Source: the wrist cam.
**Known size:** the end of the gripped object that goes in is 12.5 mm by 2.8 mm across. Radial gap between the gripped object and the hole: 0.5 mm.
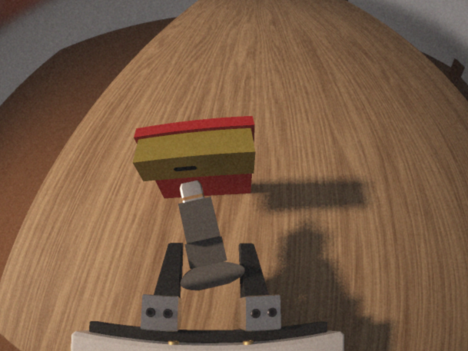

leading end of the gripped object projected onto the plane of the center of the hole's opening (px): (190, 174)

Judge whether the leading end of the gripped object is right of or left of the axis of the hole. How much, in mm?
right, 3.0 mm

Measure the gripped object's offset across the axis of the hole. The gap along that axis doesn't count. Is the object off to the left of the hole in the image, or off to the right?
It's off to the right.

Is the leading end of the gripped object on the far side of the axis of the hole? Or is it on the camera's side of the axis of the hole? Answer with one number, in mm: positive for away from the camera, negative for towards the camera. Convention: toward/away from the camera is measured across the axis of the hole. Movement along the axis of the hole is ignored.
4.8

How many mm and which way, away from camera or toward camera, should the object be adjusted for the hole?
4.8 mm toward the camera.
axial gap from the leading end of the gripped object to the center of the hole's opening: 6.2 mm
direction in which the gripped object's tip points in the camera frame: [-0.21, -0.96, 0.19]
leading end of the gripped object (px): (189, 182)
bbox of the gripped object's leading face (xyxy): [181, 180, 198, 185]
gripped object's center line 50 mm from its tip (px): (209, 270)

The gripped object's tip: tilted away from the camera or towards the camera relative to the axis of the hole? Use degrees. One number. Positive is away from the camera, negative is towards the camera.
-17
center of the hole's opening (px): (185, 168)

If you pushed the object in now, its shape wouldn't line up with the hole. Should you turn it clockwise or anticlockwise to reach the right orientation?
Turn it anticlockwise.

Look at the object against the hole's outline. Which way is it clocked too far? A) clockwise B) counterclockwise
A

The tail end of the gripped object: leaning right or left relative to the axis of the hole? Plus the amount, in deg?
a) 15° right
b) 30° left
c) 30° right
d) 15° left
a

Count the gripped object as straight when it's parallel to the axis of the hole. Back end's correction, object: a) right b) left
b
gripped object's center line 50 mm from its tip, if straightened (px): (185, 270)
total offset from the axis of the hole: 5.6 mm
